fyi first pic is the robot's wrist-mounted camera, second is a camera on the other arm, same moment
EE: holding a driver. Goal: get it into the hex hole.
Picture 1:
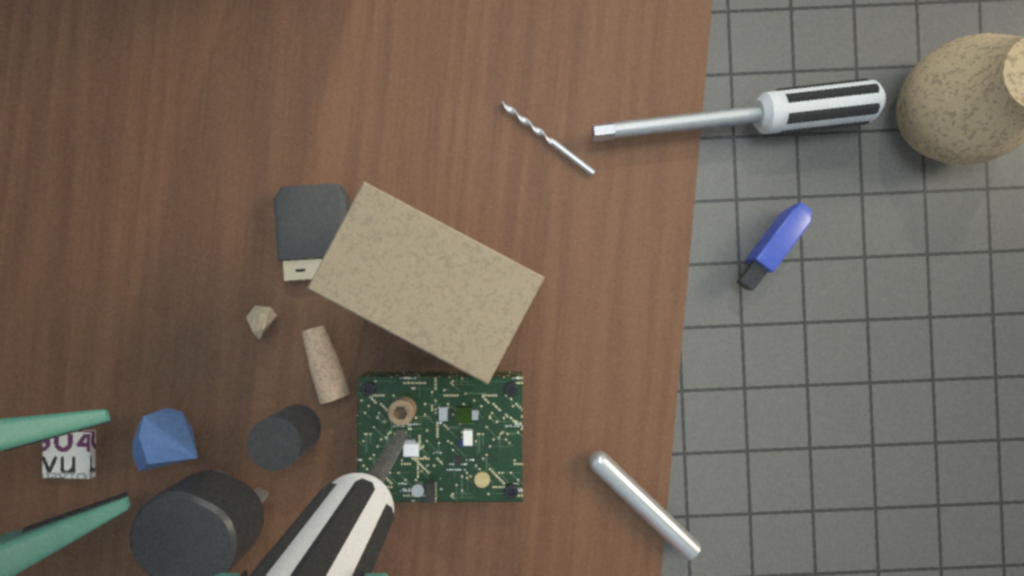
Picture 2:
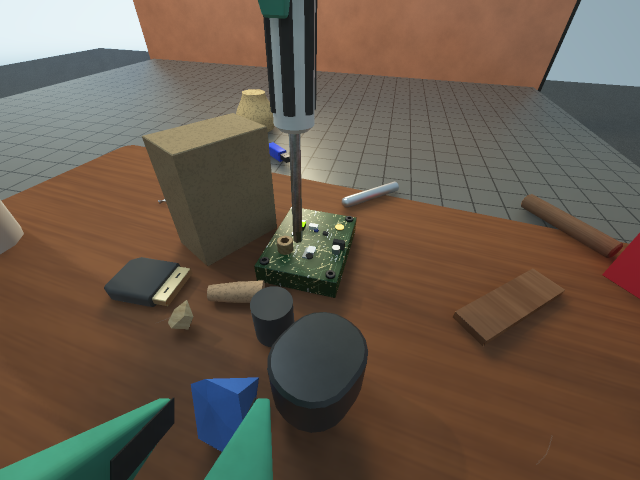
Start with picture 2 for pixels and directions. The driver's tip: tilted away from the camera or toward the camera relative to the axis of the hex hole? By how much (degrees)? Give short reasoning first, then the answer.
If it were straight, the driver would be seen about 50° from end-on
It's seen about 52° from end-on
Its tail end leans 52 - 50 = 2° away from the camera, so its tip points toward the camera
Final answer: Toward, 2 degrees
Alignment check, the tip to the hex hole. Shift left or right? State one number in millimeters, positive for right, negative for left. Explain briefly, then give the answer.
Tip at (298, 240), hex hole at (284, 240)
Gap along the axis ≈ 1.7 mm
Pushed straight in, it lands at (298, 242)
Its miss has a component of 13.2 px right
Scale that way ≈ 1.4 px/mm
Offset = 13.2 / 1.4 = 9.4 mm
Final answer: -9.4
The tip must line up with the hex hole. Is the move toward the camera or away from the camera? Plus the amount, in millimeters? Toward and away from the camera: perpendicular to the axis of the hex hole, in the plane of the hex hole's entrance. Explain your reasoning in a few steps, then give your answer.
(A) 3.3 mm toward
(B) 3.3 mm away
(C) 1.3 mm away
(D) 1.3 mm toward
Picture 2: tip at (298, 240), hex hole at (284, 240)
Picture 1: tip at (400, 436), hex hole at (400, 413)
Let g be the gap along the axis, d the offset away from picture 2's camera, and s the offset to the right in picture 2
s ≈ 9.4 mm
In picture 2 it looks -1.0 mm out along the axis: 0.77 g + 0.64 d - 0.02 s = -1.0
In picture 1 it looks 7.4 mm out along the axis: 0.29 g - 0.85 d + 0.44 s = 7.4
Solving: g = 1.7 mm, d = -3.3 mm
Final answer: B
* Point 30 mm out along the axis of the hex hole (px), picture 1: (385, 430)
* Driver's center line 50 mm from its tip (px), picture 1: (378, 474)
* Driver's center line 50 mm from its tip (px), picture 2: (295, 176)
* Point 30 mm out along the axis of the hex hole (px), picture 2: (281, 205)
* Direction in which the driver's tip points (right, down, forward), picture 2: [-0.03, 0.79, 0.61]
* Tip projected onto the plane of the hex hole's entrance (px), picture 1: (401, 435)
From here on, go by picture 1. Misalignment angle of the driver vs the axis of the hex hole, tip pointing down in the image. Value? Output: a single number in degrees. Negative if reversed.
0
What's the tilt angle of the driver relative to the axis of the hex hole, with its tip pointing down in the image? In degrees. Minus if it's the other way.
0
